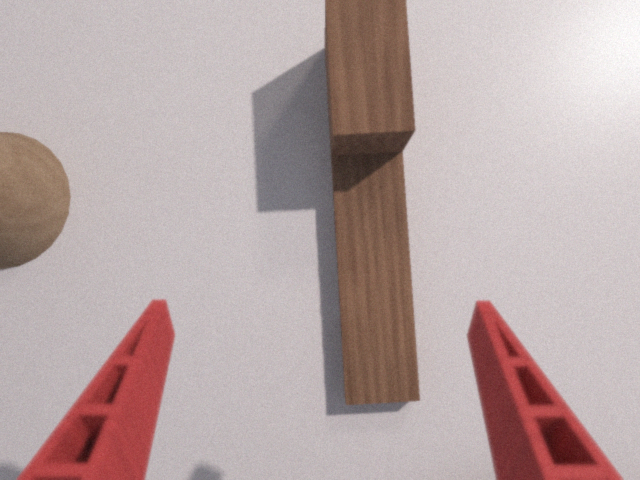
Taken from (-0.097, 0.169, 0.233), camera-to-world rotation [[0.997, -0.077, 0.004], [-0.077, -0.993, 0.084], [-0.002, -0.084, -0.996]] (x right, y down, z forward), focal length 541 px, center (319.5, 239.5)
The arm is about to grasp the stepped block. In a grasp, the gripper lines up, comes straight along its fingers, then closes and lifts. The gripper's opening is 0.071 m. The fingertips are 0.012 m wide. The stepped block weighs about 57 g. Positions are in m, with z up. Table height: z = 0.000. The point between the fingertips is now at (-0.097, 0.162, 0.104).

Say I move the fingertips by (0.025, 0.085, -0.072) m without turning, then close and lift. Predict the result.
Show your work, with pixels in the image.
Open fingertips: (277, 77) and (462, 77)
Their height above the table: 0.032 m
Way in: clear.
The fingers overlap it by 0.019 m from their tips.
Width at the pads: 0.031 m
Once gripped, the pads press on it head-on.
Weight: about 57 g
Center of mass: (368, 150)
The pads can hold that.
Answer: It's held firmly, and lifts cleanly.

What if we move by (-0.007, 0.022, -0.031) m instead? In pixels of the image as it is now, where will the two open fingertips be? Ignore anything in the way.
(171, 238) and (410, 239)
